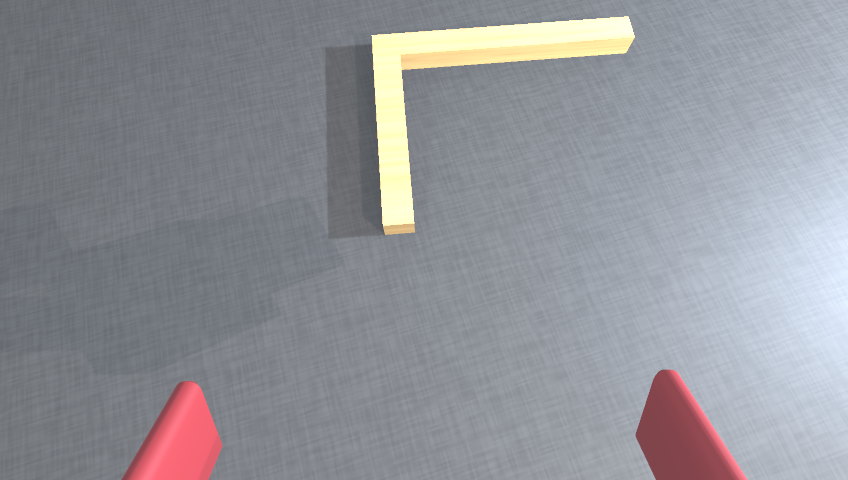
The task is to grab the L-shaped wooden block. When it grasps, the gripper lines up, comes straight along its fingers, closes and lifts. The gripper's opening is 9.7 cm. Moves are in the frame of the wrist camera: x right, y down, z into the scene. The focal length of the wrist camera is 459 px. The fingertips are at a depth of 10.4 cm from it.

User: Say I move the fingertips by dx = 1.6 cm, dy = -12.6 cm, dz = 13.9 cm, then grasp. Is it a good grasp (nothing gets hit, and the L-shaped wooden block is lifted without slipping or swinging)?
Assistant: Yes

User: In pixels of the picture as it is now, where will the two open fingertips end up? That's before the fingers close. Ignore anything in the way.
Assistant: [364, 76] and [548, 71]
